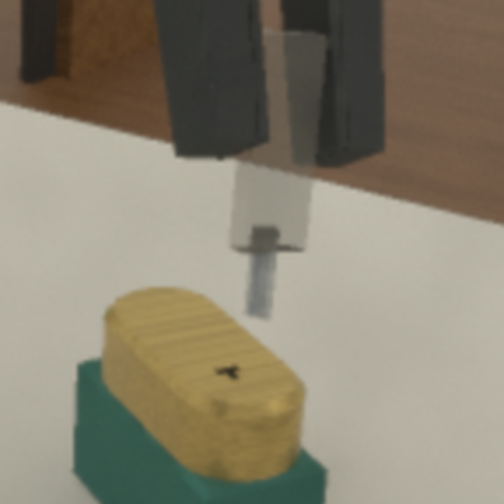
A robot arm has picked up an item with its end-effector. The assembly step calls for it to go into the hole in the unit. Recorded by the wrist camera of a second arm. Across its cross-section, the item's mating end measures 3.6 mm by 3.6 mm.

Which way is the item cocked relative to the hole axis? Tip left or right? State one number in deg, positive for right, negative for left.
0
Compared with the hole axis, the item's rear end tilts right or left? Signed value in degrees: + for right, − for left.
0
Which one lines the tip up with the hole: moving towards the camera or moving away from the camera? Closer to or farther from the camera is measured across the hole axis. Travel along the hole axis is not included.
Away
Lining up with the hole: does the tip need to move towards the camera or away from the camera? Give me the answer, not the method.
Away
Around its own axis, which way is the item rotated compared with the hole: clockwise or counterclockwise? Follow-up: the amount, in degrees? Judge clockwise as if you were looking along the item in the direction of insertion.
Can't tell exactly from this view: probably between 57° clockwise and 7° counterclockwise. I'd look again from closer, or from another side.
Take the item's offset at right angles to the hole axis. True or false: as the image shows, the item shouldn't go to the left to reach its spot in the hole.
False
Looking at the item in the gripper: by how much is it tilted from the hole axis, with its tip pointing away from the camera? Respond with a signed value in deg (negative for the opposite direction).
-11
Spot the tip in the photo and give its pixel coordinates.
[260, 317]
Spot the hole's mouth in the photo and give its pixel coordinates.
[231, 373]
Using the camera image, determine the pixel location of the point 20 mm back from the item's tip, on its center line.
[274, 179]
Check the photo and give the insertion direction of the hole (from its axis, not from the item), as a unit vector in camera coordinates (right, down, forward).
[-0.11, 0.92, 0.38]
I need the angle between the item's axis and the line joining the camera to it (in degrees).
76
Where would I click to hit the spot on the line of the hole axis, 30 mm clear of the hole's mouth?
[246, 185]
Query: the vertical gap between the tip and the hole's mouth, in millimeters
12.0
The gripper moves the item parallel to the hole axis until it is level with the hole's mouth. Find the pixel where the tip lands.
[254, 391]
